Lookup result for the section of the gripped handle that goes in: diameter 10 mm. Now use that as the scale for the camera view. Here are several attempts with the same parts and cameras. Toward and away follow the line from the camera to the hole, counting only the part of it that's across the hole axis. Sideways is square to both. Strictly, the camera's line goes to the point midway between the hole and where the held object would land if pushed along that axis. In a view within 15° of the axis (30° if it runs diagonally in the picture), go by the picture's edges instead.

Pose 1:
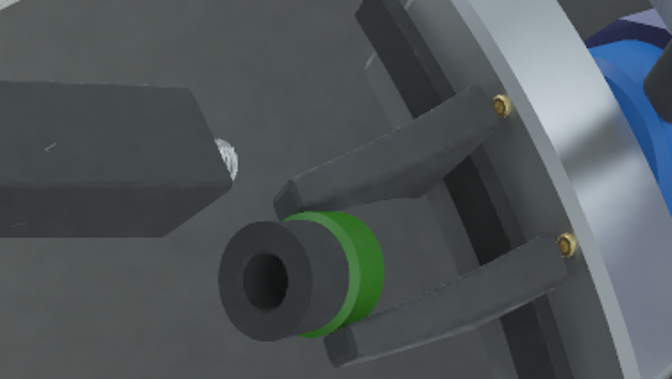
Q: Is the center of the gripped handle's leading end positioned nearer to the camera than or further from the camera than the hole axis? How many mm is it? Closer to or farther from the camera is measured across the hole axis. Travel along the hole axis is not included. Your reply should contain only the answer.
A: 10 mm further
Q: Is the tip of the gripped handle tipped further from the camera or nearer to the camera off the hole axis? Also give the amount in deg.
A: 0°

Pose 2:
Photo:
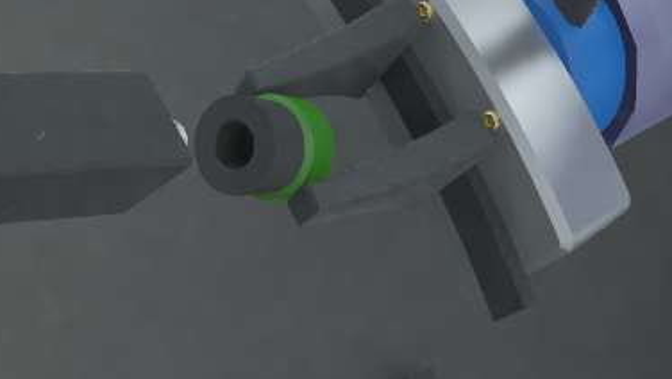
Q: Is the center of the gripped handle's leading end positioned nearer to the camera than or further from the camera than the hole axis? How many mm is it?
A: 5 mm further
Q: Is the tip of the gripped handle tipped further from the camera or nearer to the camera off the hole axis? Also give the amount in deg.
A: 7° further

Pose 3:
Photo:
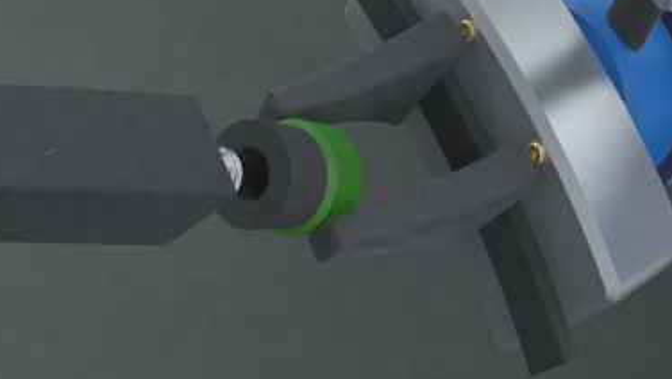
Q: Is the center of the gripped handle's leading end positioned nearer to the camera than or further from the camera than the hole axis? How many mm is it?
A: 0 mm
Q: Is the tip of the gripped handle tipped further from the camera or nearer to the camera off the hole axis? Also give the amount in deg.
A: 0°

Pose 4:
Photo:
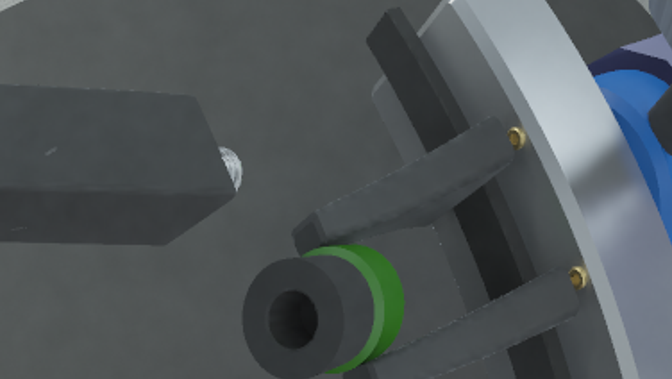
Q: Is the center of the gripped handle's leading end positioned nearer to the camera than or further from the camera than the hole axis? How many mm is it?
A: 13 mm further
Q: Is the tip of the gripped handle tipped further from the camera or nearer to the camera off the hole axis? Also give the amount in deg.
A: 4° nearer

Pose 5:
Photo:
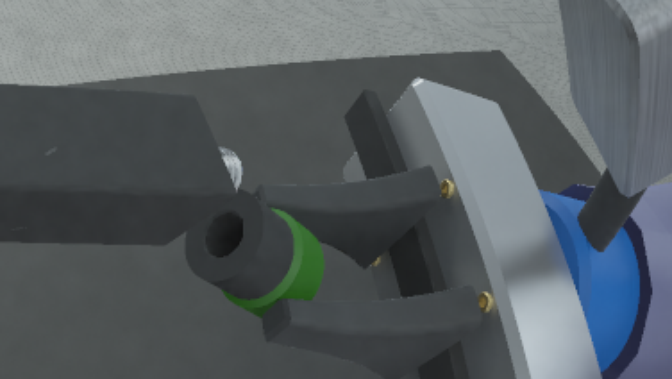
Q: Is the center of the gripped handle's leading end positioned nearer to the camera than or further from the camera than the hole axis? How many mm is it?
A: 10 mm nearer

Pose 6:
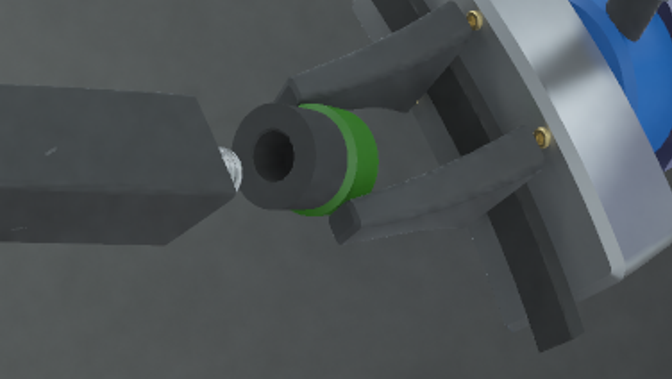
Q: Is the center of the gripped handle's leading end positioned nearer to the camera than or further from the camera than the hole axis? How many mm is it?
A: 1 mm further
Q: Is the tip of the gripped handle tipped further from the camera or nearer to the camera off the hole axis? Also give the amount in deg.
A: 1° nearer

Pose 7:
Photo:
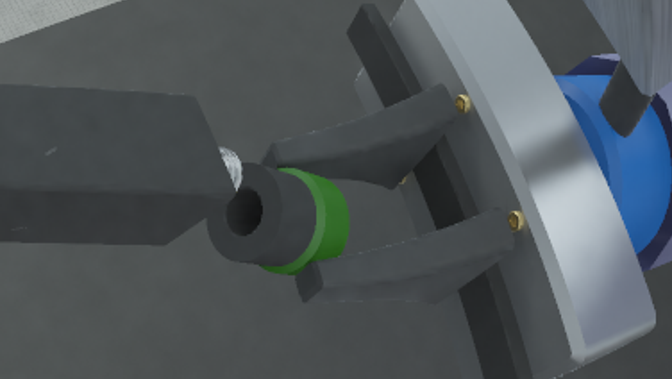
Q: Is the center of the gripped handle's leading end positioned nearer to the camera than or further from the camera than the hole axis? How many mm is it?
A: 9 mm nearer
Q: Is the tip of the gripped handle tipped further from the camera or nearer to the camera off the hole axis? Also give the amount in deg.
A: 3° further

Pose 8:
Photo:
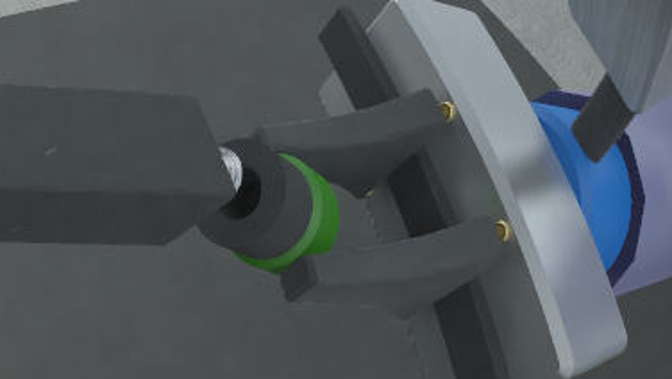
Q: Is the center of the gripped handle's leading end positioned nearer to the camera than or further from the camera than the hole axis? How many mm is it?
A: 1 mm further
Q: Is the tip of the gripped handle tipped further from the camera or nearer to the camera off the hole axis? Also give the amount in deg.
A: 3° nearer
